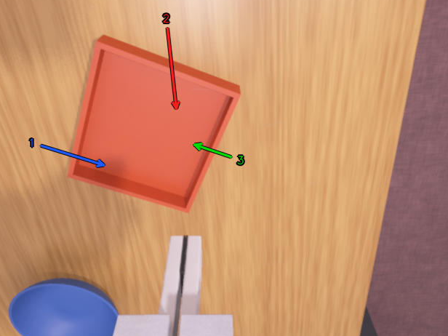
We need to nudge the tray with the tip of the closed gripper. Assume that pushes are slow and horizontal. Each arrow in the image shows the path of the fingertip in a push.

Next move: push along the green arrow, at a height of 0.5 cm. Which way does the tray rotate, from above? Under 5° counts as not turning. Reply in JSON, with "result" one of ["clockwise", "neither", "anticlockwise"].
{"result": "neither"}
